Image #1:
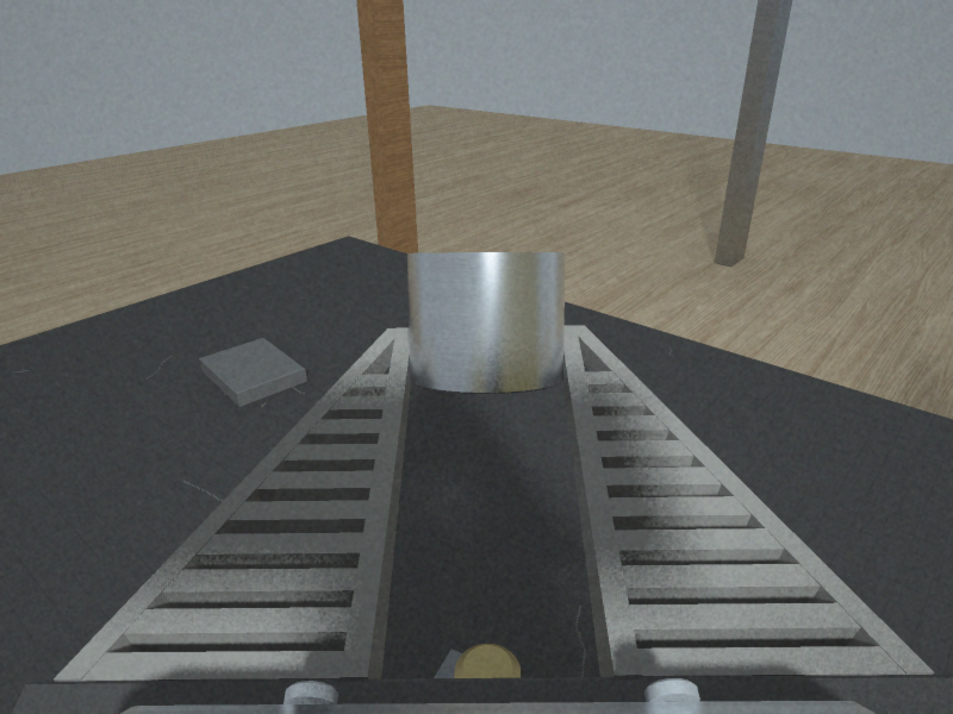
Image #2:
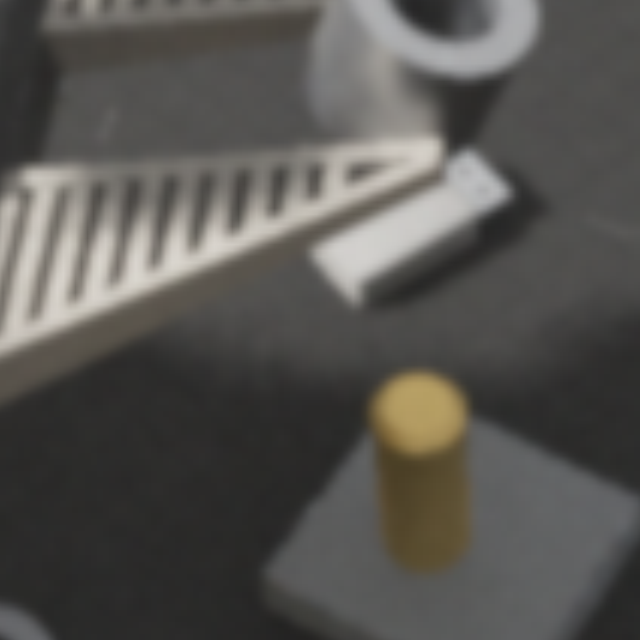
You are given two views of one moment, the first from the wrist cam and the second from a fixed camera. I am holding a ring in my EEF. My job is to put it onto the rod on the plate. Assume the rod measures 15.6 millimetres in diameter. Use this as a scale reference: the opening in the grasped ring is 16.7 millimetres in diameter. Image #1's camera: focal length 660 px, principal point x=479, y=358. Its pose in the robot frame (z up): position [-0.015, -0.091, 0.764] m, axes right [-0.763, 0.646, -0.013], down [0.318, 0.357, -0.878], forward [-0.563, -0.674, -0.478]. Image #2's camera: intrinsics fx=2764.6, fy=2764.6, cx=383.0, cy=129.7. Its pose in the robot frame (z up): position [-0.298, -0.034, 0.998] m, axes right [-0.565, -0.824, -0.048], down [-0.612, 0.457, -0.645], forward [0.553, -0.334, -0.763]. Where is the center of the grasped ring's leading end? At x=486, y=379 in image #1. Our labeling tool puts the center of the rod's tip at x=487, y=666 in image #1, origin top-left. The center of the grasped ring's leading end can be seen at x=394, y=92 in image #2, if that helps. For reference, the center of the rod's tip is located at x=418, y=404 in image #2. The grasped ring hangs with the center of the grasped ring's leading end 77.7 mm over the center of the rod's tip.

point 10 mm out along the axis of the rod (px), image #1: x=487, y=637
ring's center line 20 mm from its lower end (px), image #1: x=486, y=264
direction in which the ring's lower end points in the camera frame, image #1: [0.01, 0.99, 0.15]
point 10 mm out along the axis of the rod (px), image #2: x=415, y=369
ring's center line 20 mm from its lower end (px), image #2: x=438, y=3
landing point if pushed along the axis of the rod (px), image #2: x=416, y=406
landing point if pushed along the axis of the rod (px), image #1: x=489, y=667
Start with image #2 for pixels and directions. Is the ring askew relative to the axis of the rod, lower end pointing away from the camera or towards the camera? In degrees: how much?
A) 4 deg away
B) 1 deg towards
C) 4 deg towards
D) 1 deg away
A
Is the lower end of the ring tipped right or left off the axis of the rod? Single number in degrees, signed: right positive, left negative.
-20
